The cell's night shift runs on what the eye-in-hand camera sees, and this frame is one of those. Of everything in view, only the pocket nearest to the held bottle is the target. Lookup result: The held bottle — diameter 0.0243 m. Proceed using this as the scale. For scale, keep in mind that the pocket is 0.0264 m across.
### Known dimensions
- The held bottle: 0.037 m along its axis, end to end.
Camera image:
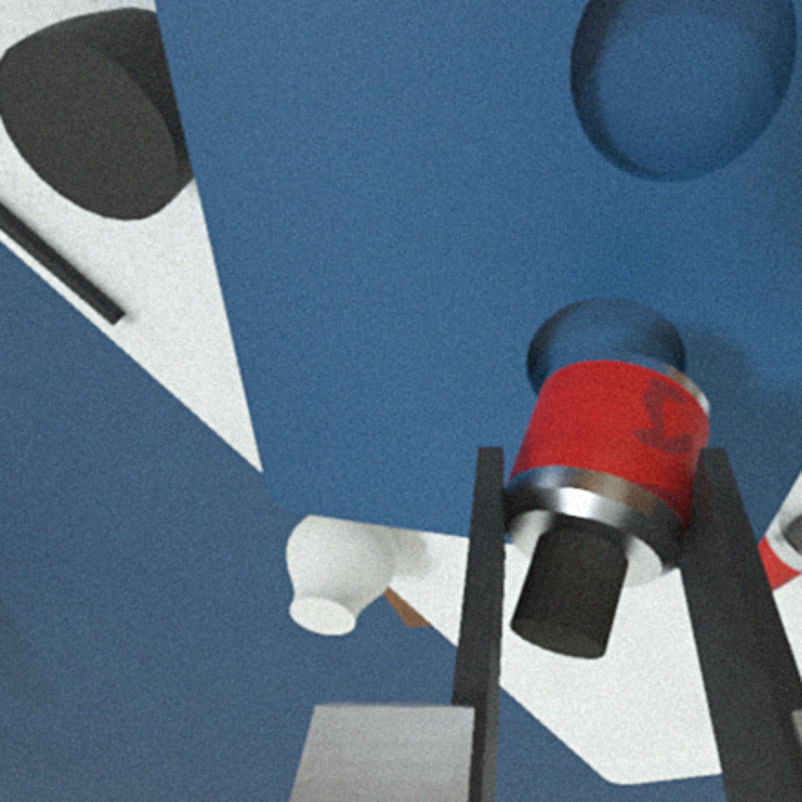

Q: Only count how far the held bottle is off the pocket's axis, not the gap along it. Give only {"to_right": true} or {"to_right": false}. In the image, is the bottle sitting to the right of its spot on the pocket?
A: {"to_right": true}
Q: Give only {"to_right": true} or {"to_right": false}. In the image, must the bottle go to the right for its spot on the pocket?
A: {"to_right": false}
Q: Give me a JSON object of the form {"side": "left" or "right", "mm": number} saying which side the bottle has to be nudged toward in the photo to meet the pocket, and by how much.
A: {"side": "left", "mm": 3.5}
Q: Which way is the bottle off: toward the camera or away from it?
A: Toward the camera, 5.6 mm.
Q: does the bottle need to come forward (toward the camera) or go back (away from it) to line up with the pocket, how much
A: back, 5.6 mm
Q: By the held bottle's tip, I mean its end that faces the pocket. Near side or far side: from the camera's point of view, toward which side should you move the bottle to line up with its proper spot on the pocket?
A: Far side
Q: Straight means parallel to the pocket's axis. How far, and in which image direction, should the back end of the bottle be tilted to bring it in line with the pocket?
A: 14° to the right
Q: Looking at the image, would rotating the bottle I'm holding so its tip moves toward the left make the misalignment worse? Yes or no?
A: No
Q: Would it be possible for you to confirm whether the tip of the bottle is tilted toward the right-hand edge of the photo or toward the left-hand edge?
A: It is tilted toward the right-hand edge.
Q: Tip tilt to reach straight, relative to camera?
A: 14° away from the camera.
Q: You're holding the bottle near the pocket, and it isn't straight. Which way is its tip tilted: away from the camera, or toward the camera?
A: toward
